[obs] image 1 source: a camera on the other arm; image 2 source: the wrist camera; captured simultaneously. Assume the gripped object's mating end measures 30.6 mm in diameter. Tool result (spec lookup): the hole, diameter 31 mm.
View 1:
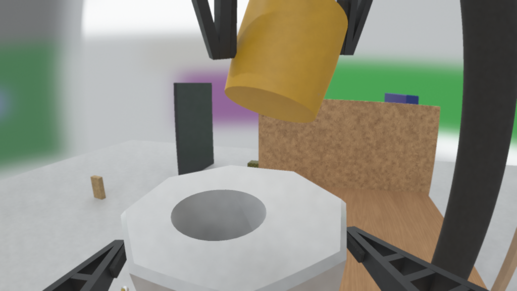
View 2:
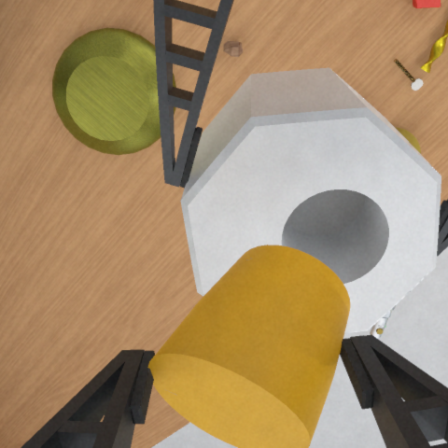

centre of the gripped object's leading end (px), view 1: (269, 106)
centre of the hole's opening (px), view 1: (218, 211)
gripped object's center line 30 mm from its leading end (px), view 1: (296, 20)
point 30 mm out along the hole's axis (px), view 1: (211, 119)
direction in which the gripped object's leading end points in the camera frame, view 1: [-0.29, 0.95, -0.12]
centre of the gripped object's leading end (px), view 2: (291, 291)
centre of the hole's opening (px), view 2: (336, 239)
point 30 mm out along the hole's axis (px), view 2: (355, 301)
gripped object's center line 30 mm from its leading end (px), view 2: (229, 404)
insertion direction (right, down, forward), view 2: [-0.07, -0.36, 0.93]
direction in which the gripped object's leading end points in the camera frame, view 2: [0.38, -0.54, 0.75]
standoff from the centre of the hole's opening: 33 mm
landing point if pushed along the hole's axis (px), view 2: (282, 222)
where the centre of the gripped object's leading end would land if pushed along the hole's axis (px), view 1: (268, 209)
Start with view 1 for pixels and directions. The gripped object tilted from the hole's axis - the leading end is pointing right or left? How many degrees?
left, 19 deg
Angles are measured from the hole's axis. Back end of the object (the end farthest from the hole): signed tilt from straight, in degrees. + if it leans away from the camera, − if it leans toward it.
23°
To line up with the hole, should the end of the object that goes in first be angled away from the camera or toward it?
away
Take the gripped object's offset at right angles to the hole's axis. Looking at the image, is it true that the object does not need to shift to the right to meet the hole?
Yes
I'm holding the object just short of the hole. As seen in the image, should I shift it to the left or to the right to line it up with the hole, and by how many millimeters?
To the left, 16 mm
